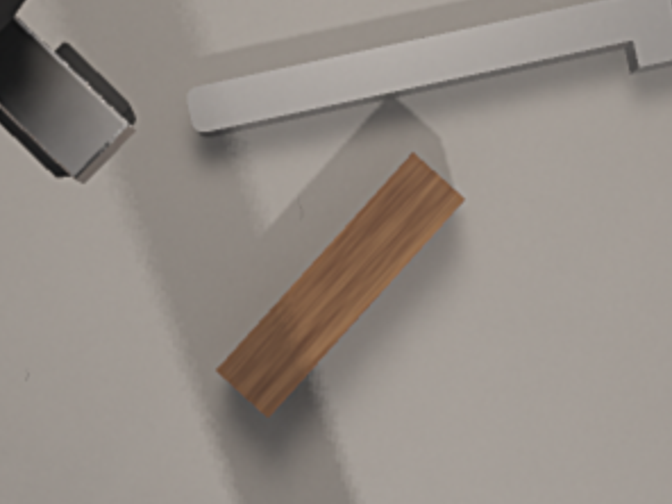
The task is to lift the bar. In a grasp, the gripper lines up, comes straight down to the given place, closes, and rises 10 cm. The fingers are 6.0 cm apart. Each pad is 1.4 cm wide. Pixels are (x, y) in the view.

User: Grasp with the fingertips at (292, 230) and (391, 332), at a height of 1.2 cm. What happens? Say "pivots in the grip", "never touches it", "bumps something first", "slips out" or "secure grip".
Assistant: secure grip
